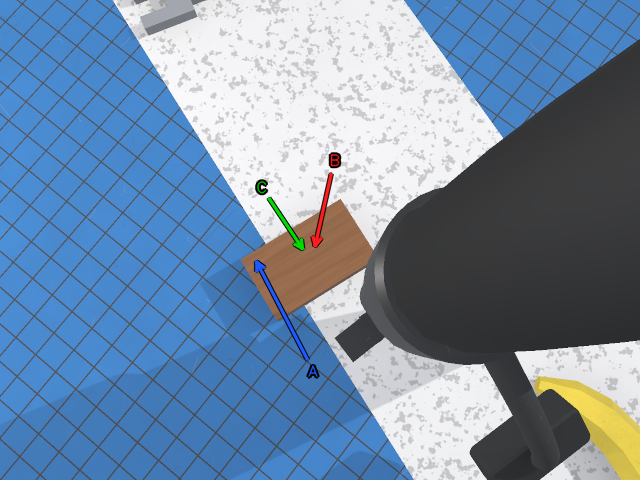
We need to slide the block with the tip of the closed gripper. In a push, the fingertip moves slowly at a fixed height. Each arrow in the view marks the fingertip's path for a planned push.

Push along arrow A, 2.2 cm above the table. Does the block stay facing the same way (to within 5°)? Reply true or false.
false

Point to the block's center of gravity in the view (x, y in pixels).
(309, 261)
